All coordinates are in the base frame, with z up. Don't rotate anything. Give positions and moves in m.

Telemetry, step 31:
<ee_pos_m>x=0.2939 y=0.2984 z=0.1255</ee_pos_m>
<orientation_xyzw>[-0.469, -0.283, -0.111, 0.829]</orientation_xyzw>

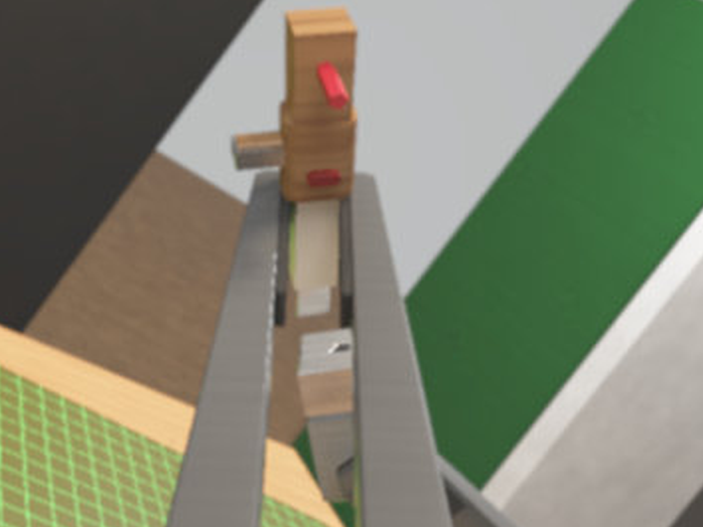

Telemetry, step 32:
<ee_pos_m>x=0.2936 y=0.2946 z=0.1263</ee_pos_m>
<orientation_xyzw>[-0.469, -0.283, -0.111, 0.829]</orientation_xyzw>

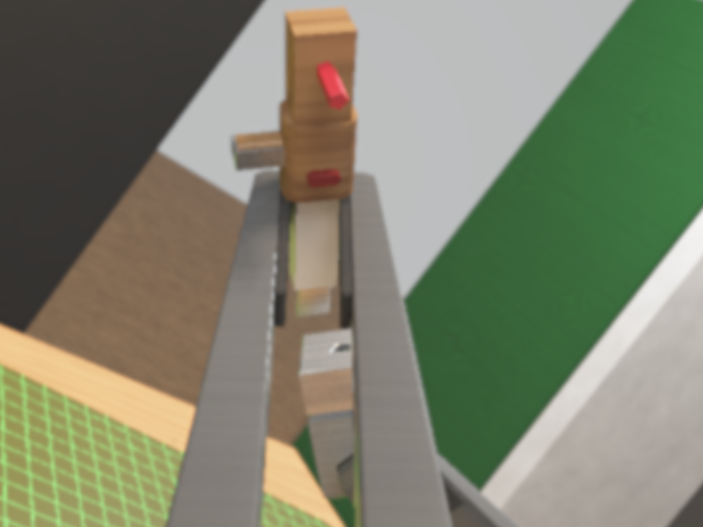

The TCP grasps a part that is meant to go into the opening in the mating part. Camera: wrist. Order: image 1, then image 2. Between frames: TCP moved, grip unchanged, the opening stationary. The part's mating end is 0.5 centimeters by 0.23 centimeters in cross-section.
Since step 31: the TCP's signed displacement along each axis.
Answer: x=-0.0003 y=-0.0038 z=0.0008

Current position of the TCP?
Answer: x=0.2936 y=0.2946 z=0.1263
